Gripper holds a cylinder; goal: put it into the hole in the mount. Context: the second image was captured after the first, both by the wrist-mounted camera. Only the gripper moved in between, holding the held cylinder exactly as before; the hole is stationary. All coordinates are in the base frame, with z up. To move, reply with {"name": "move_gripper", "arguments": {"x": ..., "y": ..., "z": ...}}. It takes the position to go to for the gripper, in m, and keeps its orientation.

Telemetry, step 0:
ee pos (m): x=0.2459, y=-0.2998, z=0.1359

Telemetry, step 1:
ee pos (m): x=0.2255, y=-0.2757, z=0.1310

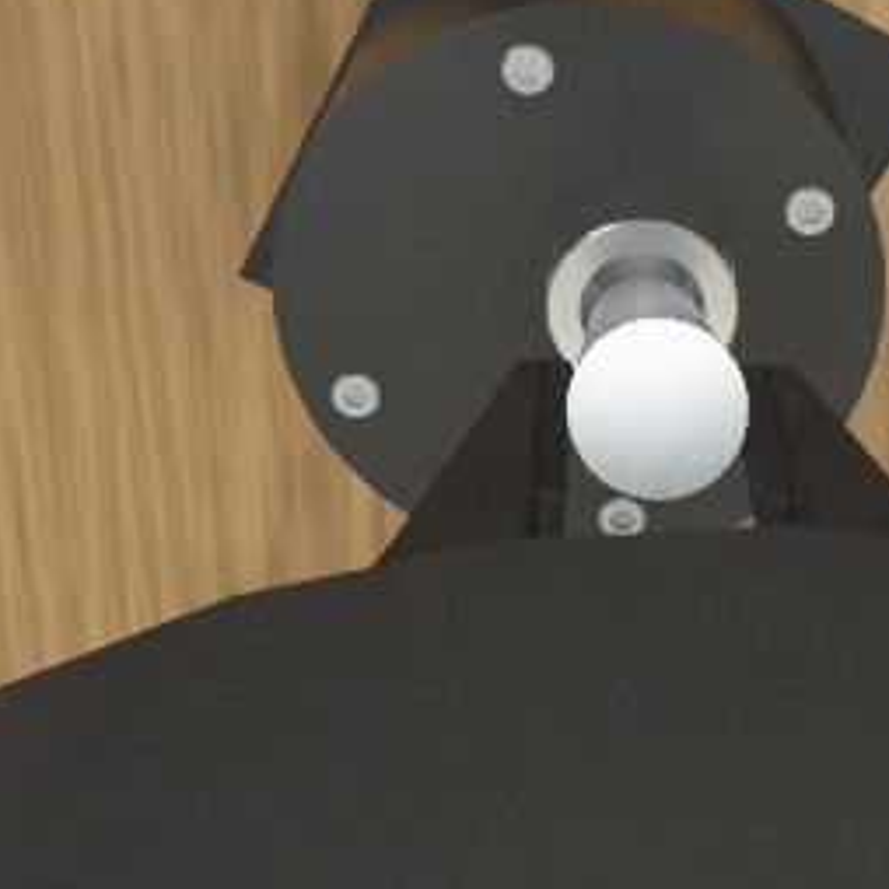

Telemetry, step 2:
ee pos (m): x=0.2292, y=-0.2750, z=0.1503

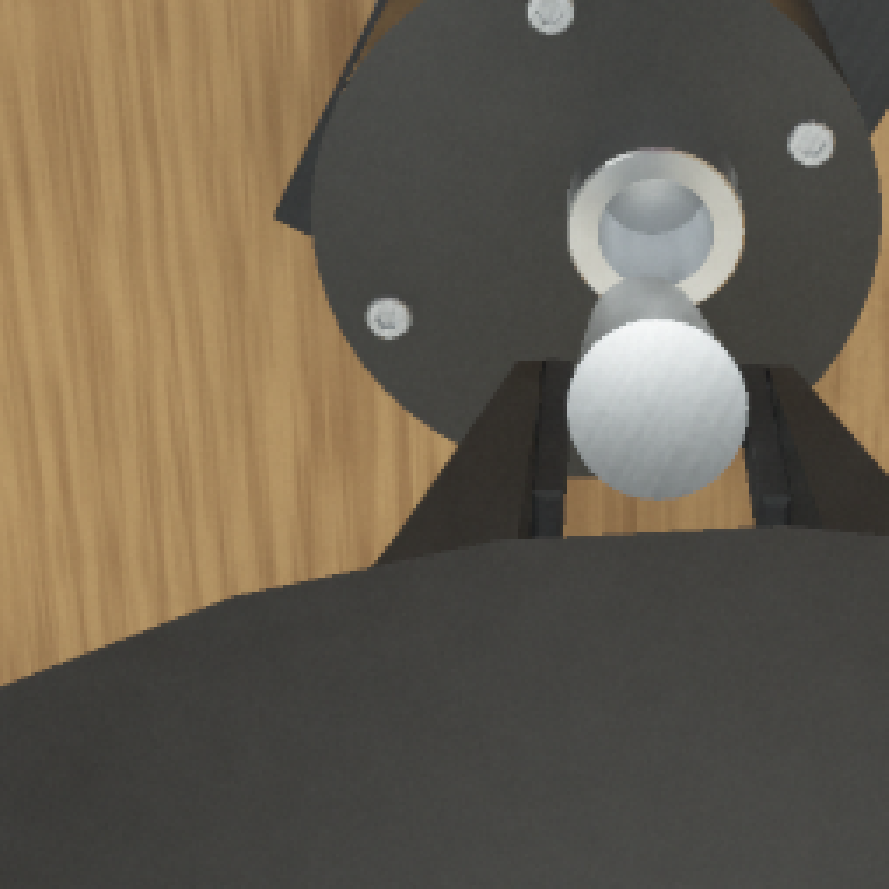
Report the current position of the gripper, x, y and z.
x=0.2292, y=-0.2750, z=0.1503

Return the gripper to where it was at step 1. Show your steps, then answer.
Now at x=0.2292, y=-0.2750, z=0.1503
Move by x=-0.0037, y=-0.0007, z=-0.0193
x: 0.2292 - 0.0037 = 0.2255
y: -0.2750 - 0.0007 = -0.2757
z: 0.1503 - 0.0193 = 0.1310
Final answer: {"name": "move_gripper", "arguments": {"x": 0.2255, "y": -0.2757, "z": 0.1310}}
